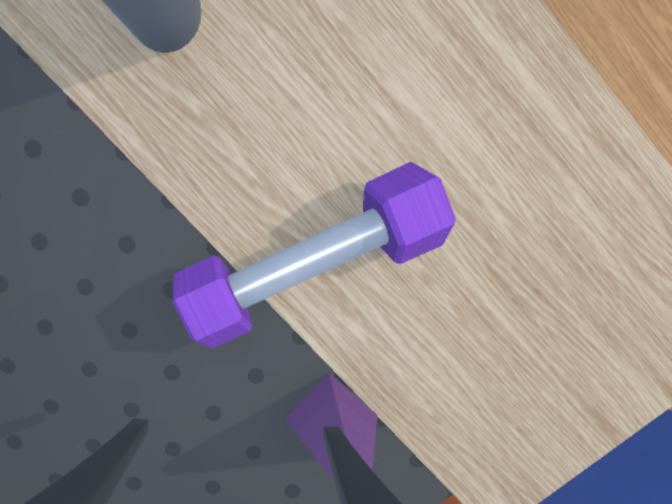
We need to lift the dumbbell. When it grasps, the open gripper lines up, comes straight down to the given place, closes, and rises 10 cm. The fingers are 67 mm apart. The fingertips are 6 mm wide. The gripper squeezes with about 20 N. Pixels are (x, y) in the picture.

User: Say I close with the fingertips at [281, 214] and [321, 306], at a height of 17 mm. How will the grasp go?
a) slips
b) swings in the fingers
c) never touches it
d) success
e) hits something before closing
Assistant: d
